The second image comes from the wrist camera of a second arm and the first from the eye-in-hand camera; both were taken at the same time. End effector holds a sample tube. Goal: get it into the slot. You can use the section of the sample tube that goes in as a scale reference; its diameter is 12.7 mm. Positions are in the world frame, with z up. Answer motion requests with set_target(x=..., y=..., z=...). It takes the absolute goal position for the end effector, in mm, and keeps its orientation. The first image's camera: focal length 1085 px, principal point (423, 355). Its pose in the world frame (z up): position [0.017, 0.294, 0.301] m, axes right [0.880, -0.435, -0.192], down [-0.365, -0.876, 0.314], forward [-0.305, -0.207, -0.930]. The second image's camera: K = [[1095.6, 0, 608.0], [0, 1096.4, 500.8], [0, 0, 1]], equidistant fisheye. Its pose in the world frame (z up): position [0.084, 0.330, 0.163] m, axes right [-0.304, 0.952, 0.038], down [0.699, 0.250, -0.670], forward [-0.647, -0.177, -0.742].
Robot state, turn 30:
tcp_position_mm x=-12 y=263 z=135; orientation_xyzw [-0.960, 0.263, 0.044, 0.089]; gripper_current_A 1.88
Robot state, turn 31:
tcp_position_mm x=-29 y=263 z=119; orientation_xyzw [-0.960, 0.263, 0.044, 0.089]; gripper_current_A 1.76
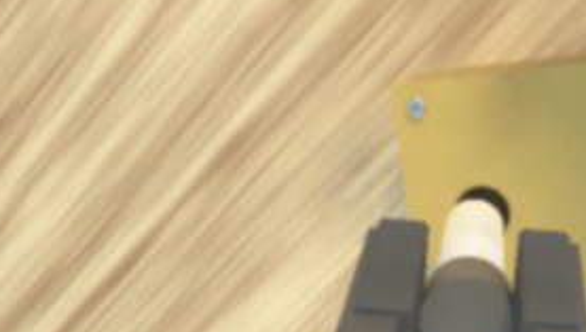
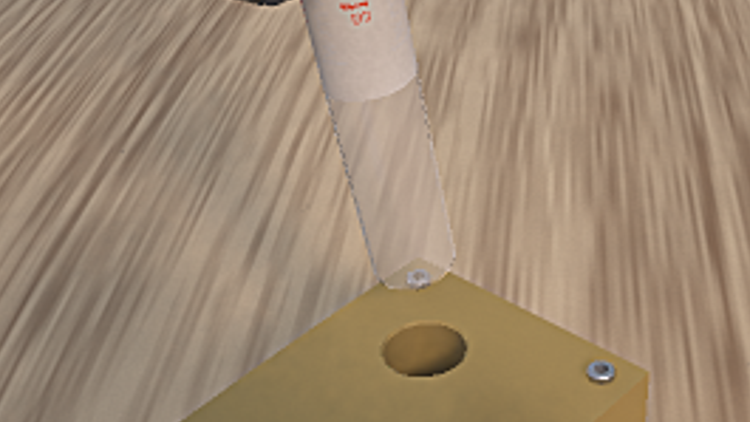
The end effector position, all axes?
x=-29 y=263 z=119
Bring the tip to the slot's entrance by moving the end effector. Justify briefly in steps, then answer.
Now at x=-29 y=263 z=119
Move by x=-1 y=0 z=-17
x: -29 - 1 = -30
y: 263 + 0 = 263
z: 119 - 17 = 102
Answer: set_target(x=-30, y=263, z=102)
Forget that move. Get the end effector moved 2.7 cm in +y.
set_target(x=-29, y=290, z=119)
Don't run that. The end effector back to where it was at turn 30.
set_target(x=-12, y=263, z=135)
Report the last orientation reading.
[-0.960, 0.263, 0.044, 0.089]
